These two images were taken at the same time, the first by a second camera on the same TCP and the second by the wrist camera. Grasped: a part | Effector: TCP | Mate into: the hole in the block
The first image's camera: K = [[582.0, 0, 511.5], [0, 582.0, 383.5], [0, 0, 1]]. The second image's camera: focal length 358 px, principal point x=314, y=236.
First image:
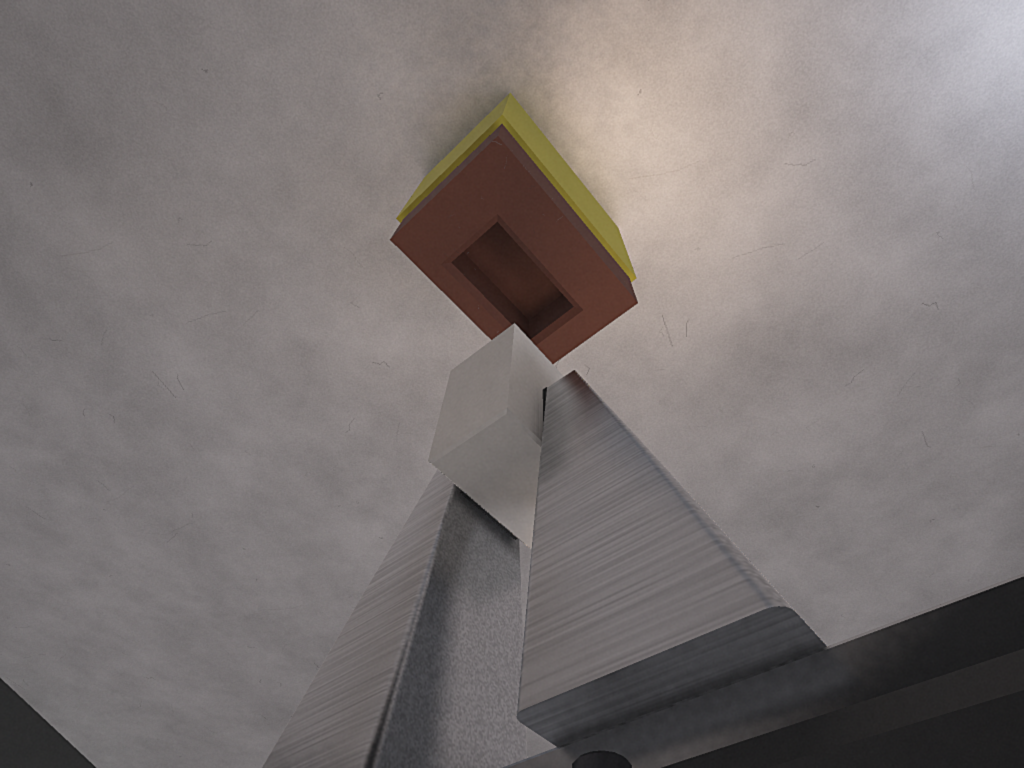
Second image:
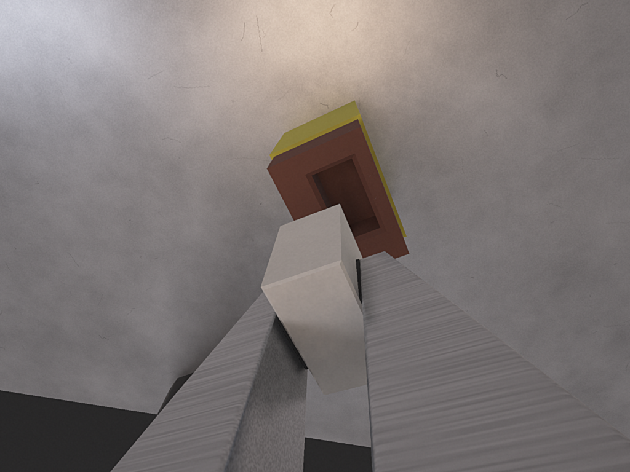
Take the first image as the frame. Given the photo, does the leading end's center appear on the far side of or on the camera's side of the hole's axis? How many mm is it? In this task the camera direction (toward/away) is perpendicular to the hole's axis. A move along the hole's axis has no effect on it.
1.5 mm to the far side

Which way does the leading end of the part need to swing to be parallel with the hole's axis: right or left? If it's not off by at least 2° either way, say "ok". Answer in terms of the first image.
ok
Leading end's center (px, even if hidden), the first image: x=534, y=399
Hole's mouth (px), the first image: x=513, y=287
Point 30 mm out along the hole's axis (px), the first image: x=509, y=334
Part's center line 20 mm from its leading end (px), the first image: x=532, y=458
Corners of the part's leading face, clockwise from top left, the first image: x=454, y=369, x=514, y=325, x=609, y=427, x=550, y=462
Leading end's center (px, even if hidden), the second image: x=332, y=263
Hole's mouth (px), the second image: x=347, y=204
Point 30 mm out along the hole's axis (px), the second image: x=349, y=234
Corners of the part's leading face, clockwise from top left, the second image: x=283, y=226, x=338, y=205, x=377, y=298, x=327, y=313
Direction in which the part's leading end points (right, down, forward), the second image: [0.05, -0.45, 0.89]
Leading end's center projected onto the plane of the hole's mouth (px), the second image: x=334, y=196
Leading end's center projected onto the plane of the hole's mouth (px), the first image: x=535, y=293
